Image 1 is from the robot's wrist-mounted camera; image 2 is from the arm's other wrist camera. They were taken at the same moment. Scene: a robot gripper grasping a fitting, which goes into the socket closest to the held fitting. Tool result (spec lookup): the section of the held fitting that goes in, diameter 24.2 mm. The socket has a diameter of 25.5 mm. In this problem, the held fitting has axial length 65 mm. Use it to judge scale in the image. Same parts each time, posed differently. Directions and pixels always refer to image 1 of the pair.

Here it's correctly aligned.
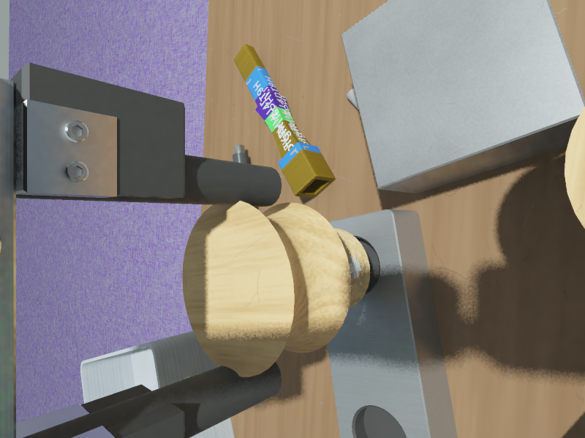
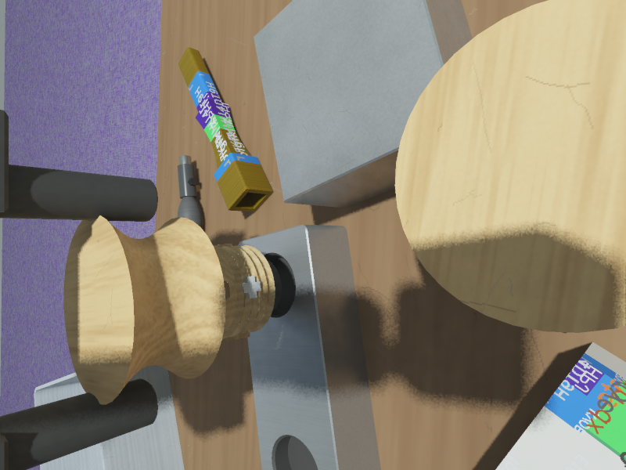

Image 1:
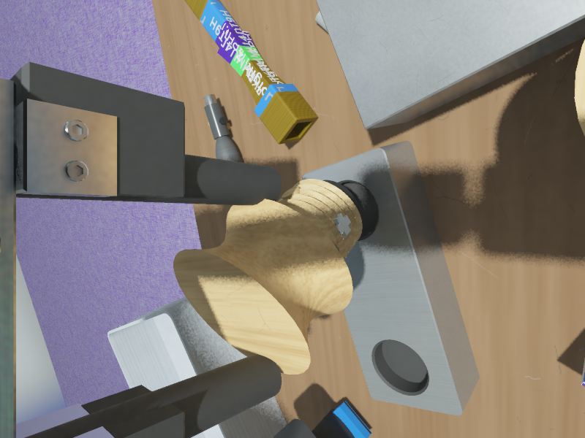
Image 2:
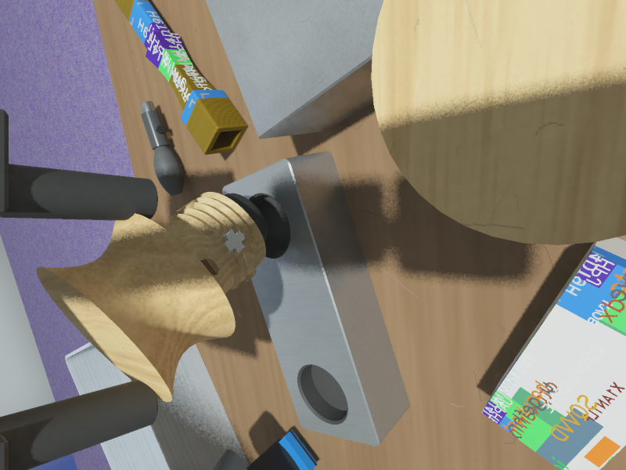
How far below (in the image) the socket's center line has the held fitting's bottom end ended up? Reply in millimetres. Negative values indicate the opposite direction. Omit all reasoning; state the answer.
-6.0
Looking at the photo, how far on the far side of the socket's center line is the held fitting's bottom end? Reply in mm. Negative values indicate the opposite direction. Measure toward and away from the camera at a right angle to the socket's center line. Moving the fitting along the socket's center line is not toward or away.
+0.9
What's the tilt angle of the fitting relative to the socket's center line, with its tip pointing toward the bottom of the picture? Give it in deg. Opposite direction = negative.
-19
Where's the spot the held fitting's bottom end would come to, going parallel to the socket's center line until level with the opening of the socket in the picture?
(343, 199)
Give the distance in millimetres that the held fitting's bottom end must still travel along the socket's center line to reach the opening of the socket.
7.5 mm
